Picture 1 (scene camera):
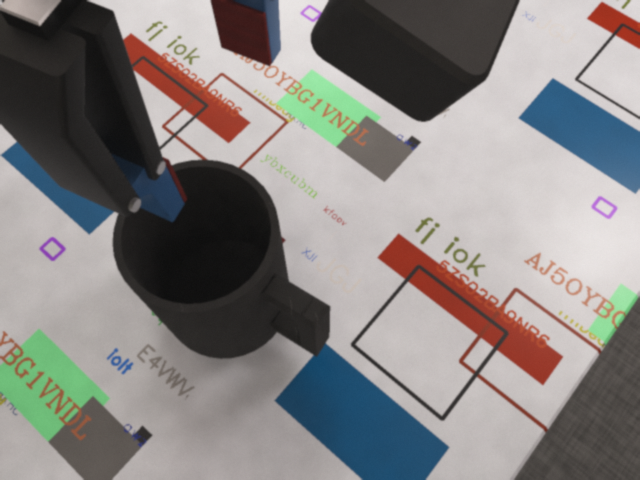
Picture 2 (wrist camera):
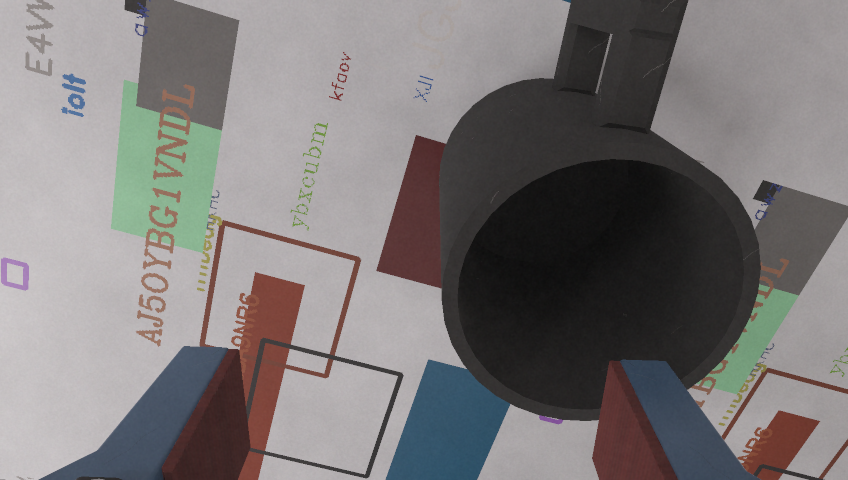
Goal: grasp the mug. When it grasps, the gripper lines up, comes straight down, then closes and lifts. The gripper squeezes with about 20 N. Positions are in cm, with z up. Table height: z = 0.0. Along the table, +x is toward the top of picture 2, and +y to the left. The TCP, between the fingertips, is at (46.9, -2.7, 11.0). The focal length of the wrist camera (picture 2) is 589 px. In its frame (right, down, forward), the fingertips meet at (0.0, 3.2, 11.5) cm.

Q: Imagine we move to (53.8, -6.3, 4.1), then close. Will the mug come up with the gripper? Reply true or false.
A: true

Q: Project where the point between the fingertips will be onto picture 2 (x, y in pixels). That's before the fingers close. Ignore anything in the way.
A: (568, 10)

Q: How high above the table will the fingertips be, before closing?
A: 4.1 cm
